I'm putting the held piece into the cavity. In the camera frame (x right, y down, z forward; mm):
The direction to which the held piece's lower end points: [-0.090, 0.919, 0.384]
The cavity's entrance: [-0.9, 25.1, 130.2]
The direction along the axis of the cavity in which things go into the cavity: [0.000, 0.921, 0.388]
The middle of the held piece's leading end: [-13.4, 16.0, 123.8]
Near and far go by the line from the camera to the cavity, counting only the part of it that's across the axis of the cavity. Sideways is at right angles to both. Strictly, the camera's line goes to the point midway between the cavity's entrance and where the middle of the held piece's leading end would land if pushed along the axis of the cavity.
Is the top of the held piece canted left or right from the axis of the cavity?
right
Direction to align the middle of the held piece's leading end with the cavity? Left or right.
right
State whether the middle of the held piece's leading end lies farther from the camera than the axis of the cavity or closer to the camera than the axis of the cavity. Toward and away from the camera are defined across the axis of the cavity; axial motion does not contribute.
closer
